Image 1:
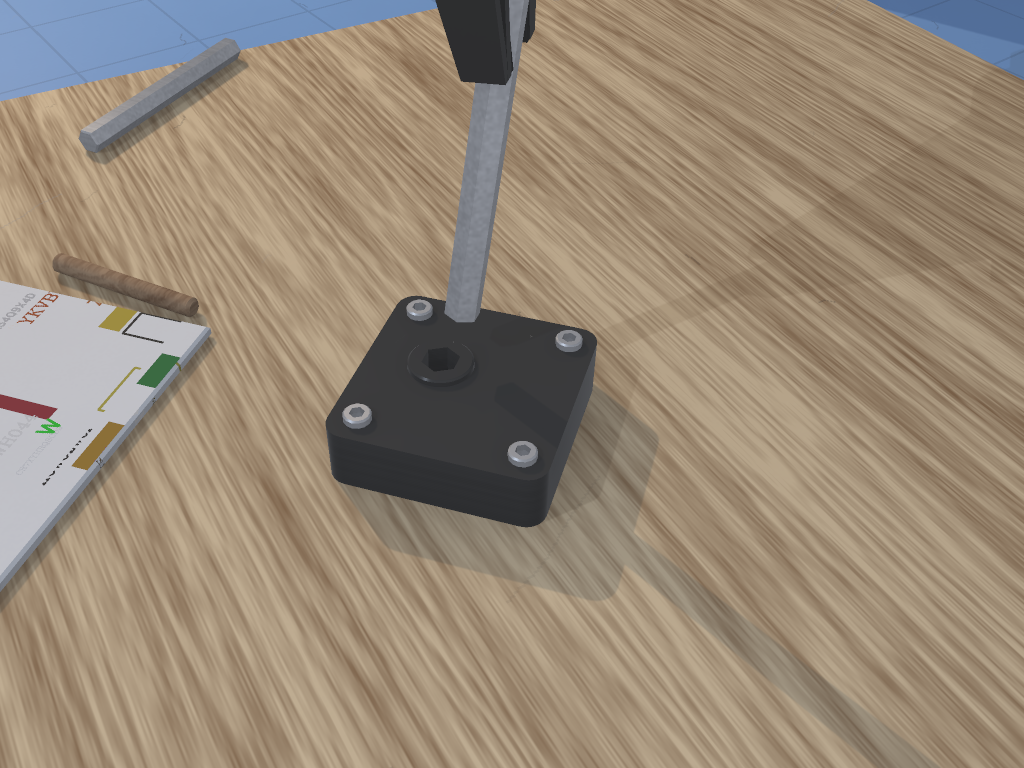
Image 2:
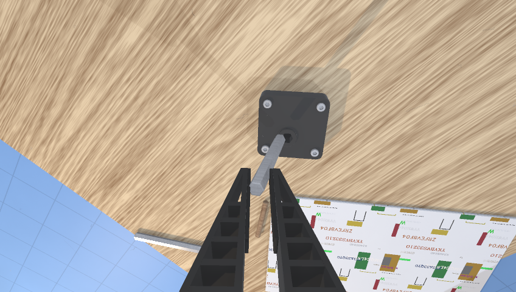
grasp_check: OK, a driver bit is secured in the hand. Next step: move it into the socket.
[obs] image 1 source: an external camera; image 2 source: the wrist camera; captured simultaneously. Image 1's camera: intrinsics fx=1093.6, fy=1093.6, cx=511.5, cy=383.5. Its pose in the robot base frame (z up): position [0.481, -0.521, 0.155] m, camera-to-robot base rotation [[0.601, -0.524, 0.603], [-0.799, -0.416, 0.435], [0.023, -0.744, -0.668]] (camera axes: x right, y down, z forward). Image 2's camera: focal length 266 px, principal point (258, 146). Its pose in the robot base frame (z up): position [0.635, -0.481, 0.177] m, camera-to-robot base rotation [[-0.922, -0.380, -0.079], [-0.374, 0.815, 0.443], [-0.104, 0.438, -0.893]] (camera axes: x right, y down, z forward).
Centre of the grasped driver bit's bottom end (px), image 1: (461, 314)
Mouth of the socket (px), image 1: (440, 359)
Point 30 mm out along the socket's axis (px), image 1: (437, 231)
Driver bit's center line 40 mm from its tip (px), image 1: (490, 121)
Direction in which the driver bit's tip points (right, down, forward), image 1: [-0.15, 0.80, 0.59]
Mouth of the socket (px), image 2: (287, 138)
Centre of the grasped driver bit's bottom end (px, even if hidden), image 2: (280, 139)
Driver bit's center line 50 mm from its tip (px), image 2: (263, 173)
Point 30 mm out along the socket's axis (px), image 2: (286, 160)
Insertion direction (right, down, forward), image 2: [0.10, -0.44, 0.89]
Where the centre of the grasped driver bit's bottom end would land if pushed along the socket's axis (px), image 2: (280, 133)
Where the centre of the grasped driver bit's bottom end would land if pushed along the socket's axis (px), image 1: (462, 347)

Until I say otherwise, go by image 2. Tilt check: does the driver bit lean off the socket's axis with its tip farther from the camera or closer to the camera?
Farther

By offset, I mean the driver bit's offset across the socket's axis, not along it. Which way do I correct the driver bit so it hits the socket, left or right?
right

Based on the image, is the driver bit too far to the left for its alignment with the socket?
Yes

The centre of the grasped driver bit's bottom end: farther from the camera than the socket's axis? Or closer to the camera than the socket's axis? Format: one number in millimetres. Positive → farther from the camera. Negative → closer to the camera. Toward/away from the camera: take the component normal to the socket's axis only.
-3

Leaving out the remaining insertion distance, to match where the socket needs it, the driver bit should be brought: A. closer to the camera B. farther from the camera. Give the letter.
B

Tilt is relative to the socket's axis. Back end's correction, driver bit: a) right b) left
a

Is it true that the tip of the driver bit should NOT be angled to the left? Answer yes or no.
no

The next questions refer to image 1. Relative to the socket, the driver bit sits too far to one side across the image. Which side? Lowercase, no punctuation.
right
